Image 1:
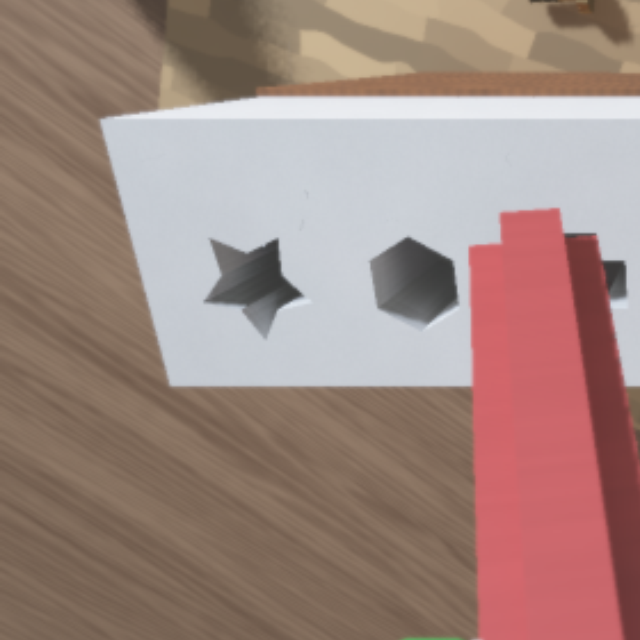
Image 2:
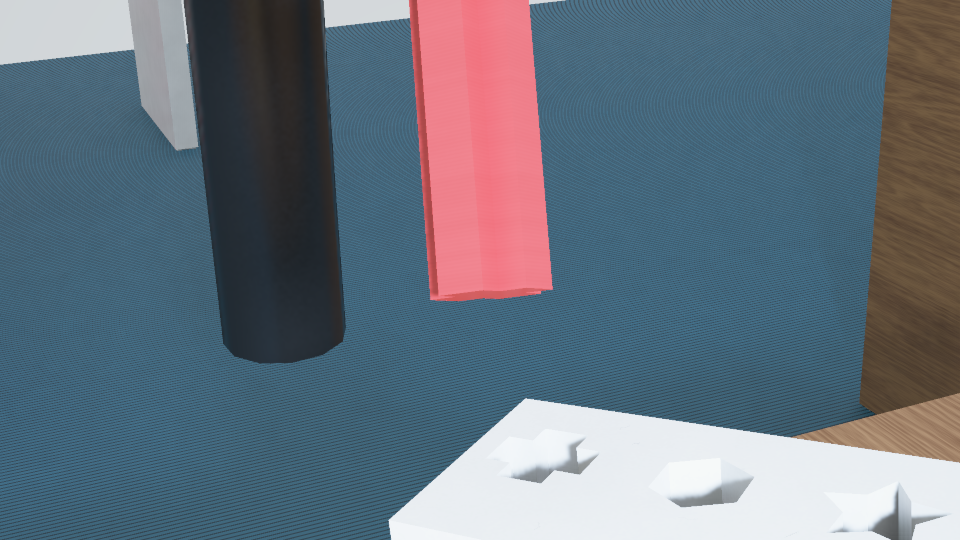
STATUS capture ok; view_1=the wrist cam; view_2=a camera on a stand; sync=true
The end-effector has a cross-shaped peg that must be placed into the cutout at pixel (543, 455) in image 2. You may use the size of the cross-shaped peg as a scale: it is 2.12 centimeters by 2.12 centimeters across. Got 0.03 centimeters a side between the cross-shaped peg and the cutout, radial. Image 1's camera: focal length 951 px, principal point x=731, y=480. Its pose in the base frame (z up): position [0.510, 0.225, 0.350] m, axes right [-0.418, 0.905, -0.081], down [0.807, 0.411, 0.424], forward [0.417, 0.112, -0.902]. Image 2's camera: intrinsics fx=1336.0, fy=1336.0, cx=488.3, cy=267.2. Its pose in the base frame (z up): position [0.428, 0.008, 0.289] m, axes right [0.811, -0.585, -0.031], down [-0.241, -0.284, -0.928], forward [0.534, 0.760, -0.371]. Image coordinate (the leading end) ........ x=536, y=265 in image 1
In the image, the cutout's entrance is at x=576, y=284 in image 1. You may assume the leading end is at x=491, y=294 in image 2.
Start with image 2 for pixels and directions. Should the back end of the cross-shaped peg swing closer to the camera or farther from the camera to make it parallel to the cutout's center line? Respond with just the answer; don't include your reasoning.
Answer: closer

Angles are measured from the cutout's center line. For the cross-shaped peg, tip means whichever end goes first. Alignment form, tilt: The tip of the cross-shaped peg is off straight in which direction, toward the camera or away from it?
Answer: The tip is off straight by 25° toward the camera.

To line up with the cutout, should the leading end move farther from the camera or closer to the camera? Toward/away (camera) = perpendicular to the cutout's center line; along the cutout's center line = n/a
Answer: farther

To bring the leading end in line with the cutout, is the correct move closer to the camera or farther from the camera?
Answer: farther
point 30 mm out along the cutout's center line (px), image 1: x=552, y=323
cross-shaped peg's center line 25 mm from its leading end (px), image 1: x=547, y=359
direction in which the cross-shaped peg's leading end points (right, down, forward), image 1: [-0.20, -0.73, 0.66]
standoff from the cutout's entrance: 40.7 mm
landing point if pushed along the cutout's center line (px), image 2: x=511, y=484
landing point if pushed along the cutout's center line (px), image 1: x=572, y=222
